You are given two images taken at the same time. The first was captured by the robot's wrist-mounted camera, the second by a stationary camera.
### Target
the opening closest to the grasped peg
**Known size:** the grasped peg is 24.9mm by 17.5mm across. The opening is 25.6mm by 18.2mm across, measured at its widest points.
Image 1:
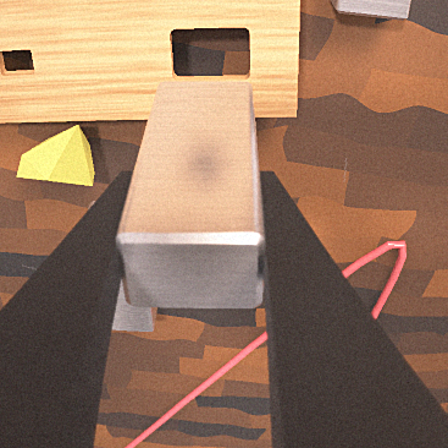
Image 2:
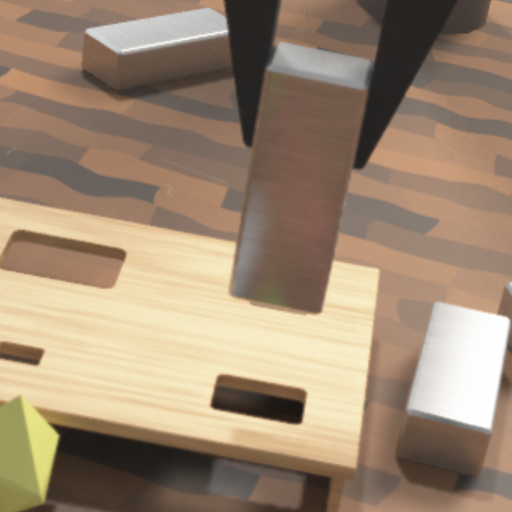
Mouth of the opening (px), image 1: (210, 54)
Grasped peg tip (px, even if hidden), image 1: (205, 109)
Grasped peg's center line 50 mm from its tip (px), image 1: (195, 225)
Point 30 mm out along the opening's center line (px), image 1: (206, 94)
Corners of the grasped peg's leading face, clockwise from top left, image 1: (162, 84), (247, 83), (247, 134), (165, 134)
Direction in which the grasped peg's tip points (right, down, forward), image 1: [0.00, -0.49, 0.87]
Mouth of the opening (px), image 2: (259, 399)
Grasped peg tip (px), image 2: (277, 292)
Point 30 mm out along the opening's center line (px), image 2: (275, 305)
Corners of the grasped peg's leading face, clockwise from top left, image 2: (239, 270), (323, 287), (317, 315), (231, 298)
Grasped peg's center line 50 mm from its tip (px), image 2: (310, 117)
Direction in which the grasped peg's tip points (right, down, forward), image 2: [-0.16, 0.84, 0.52]
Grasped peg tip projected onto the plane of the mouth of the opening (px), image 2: (258, 403)
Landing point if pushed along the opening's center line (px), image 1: (210, 60)
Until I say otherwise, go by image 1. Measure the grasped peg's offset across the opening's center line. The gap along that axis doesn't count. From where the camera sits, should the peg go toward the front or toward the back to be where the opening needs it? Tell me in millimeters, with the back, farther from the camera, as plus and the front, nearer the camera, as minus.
-2.0 mm
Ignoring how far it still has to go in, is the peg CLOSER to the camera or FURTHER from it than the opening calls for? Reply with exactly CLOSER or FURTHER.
FURTHER
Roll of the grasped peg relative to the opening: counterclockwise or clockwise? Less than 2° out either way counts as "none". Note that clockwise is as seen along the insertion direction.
none
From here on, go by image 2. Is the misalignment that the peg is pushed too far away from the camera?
No
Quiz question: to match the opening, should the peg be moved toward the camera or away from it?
Away from it
